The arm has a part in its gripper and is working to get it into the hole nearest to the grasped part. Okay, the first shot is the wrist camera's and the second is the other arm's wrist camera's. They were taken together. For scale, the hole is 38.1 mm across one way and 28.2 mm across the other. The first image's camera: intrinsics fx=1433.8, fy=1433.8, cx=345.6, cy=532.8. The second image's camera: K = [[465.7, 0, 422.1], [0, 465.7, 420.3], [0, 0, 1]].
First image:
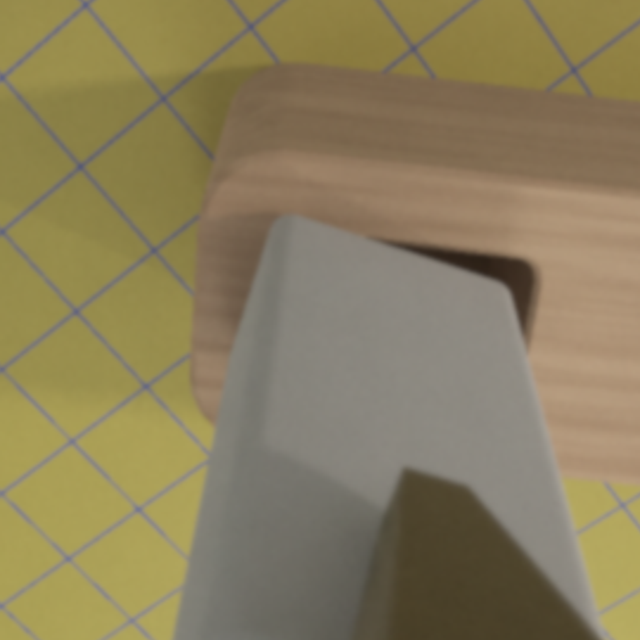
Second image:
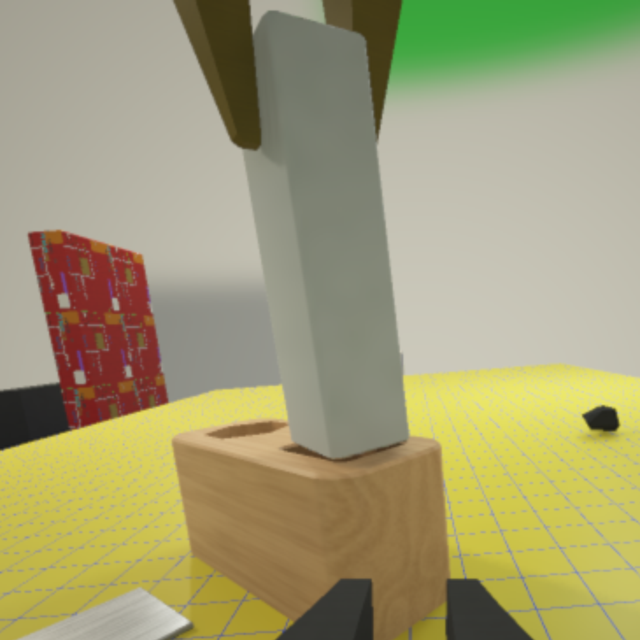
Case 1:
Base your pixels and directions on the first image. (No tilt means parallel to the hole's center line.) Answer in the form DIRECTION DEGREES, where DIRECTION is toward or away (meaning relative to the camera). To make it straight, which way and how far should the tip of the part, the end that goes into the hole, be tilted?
toward 2

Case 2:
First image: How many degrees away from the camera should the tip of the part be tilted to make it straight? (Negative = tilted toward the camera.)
-2°

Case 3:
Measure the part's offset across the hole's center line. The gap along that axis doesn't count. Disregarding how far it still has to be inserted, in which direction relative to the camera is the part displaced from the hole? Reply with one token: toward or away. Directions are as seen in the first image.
toward

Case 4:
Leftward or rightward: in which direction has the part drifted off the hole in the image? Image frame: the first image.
Leftward

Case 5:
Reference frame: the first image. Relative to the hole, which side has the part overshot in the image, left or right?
Left

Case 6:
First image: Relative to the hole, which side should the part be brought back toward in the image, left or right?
Right

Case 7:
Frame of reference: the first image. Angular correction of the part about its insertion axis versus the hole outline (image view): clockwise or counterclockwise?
counterclockwise
